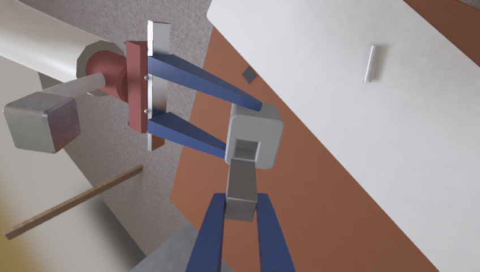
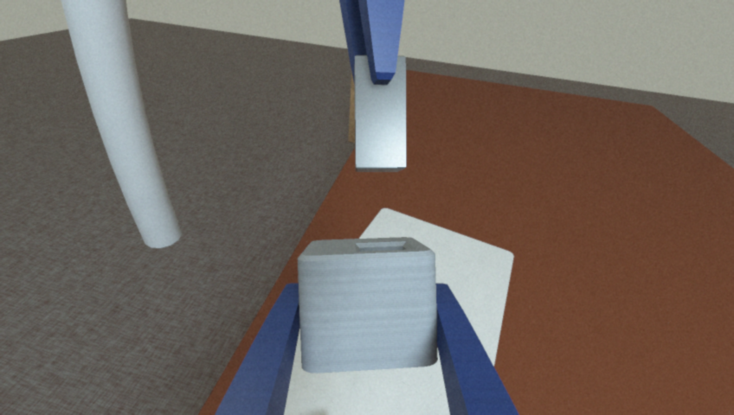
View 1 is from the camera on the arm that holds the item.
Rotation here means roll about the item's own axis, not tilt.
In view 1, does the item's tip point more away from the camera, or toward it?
away
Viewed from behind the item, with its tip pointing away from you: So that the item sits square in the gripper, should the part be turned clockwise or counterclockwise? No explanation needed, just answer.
counterclockwise
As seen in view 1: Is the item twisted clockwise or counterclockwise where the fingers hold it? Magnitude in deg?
9.1° clockwise
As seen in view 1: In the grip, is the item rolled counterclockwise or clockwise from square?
clockwise
